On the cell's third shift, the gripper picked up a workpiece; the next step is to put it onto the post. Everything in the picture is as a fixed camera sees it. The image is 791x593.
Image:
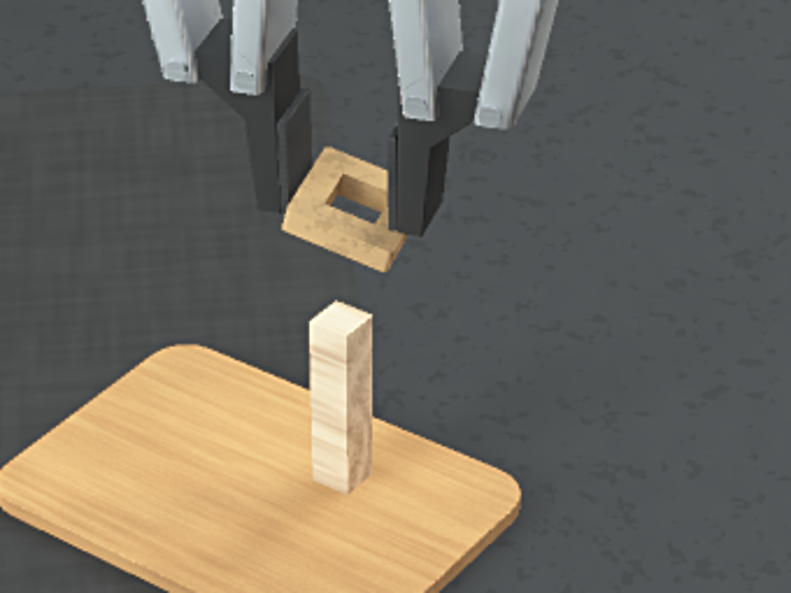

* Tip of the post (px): [341, 318]
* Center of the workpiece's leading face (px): [352, 219]
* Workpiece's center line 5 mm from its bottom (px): [358, 201]
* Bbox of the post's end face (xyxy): [309, 301, 372, 336]
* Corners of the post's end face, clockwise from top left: [309, 321], [336, 301], [372, 315], [346, 336]
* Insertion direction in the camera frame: [0.05, 0.76, 0.65]
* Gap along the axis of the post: 26.3 mm
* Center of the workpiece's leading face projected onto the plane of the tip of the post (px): [353, 323]

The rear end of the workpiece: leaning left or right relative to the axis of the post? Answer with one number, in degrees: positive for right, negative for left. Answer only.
+13

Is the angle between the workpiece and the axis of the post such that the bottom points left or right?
Left

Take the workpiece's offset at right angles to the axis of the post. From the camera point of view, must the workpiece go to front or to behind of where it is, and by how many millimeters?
To behind, 2.1 mm

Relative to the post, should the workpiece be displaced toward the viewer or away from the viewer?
Away from the viewer

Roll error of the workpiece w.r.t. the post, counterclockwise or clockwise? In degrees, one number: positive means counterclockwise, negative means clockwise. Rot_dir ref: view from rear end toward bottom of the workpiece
+16

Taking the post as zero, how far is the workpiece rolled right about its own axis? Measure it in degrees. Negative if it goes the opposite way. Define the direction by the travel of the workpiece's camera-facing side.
+16

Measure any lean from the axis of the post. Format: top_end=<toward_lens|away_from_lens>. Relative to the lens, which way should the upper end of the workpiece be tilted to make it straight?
top_end=away_from_lens

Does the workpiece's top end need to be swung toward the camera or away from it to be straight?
The top end needs to be swung away from the camera.

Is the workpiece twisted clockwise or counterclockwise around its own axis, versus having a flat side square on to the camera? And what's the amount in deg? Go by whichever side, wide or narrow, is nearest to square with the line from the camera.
Clockwise, 9°
